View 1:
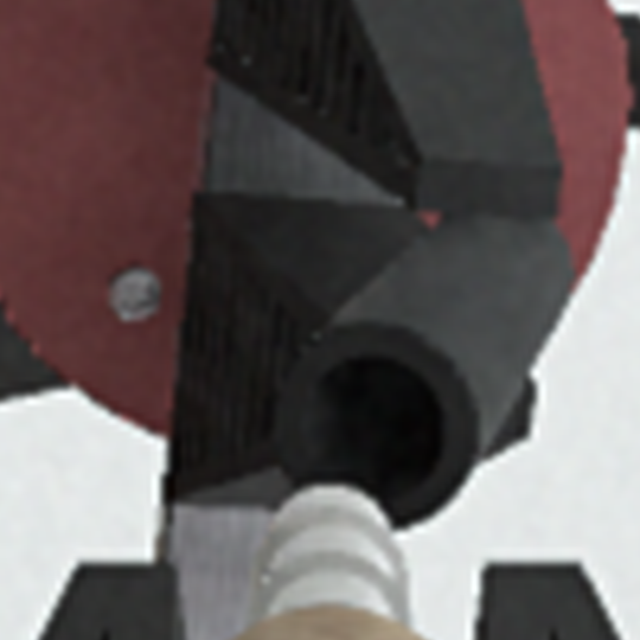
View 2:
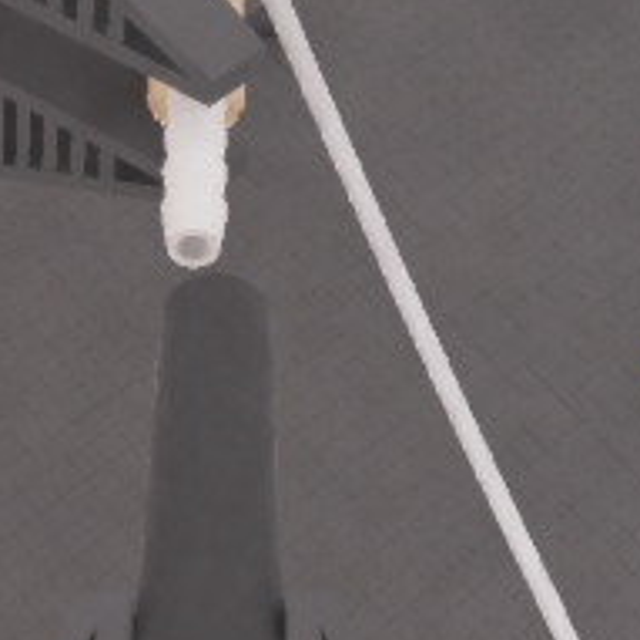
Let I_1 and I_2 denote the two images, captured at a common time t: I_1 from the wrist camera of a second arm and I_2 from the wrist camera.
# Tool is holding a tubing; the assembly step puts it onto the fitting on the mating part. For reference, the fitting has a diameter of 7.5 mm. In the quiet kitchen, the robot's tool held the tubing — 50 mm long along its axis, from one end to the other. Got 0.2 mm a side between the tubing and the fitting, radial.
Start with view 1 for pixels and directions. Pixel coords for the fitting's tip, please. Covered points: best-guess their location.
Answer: (329, 544)

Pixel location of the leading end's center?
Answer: (373, 428)

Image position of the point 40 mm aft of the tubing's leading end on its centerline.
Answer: (476, 297)

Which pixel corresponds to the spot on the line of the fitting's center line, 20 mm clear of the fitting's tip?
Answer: (329, 435)

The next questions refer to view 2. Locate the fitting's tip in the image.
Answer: (193, 248)

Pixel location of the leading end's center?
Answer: (216, 319)

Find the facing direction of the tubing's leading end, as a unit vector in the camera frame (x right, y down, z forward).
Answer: [0.02, -0.53, 0.85]

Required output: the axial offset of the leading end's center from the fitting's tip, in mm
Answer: 12.8 mm

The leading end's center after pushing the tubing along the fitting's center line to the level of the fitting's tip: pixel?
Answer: (216, 234)

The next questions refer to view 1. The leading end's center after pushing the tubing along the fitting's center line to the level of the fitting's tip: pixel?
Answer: (378, 497)

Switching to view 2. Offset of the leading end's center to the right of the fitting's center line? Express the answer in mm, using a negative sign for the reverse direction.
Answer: 2.5

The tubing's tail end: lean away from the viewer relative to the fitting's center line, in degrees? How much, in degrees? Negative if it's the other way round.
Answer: -11.4

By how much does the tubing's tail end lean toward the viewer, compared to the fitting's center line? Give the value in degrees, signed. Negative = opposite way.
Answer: 11.4

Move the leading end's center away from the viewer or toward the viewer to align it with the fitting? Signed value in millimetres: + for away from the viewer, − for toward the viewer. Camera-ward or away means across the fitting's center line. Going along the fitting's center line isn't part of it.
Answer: 2.2

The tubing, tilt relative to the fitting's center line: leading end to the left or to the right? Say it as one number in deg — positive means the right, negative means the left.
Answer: 0.9

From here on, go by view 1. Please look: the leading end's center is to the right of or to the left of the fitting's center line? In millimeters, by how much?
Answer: Right, 2.5 mm

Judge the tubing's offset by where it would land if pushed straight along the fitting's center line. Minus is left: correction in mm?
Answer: -2.5 mm
